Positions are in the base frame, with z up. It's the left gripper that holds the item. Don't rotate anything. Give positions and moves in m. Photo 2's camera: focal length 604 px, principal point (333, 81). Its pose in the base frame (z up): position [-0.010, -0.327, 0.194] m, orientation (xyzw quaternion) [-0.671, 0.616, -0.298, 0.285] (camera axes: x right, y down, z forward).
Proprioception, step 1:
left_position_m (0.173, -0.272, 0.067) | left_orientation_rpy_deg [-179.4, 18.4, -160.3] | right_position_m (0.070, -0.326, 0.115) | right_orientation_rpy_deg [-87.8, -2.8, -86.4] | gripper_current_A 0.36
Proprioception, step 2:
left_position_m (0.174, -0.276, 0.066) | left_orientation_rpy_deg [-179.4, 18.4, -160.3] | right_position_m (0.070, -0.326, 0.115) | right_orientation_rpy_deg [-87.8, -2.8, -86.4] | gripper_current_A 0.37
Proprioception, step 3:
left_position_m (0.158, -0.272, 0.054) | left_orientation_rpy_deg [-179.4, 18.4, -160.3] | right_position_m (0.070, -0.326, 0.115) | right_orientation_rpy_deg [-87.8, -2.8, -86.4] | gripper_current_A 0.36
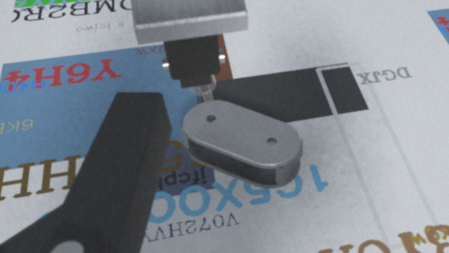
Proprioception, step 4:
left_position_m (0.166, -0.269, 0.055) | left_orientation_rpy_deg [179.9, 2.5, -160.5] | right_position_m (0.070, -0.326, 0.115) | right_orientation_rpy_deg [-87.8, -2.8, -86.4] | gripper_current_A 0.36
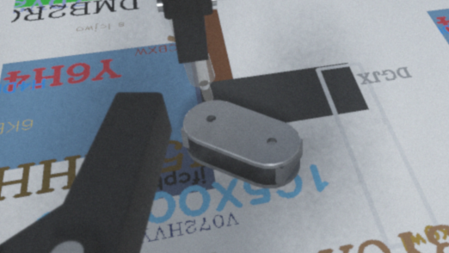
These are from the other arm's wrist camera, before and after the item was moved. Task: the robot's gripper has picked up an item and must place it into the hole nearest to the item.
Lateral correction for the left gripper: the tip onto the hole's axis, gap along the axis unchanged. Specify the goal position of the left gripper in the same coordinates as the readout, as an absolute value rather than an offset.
(0.164, -0.269, 0.055)
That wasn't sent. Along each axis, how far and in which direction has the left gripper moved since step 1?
(-0.007, 0.003, -0.012)
